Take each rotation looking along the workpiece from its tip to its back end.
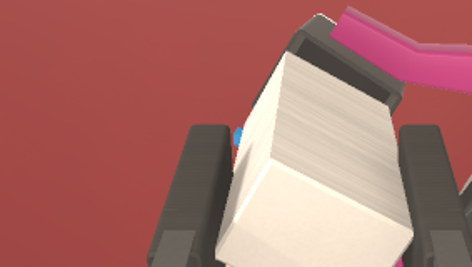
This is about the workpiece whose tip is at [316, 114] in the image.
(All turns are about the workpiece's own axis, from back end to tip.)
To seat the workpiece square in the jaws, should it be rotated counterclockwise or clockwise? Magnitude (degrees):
30° clockwise
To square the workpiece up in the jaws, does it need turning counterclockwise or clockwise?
Clockwise
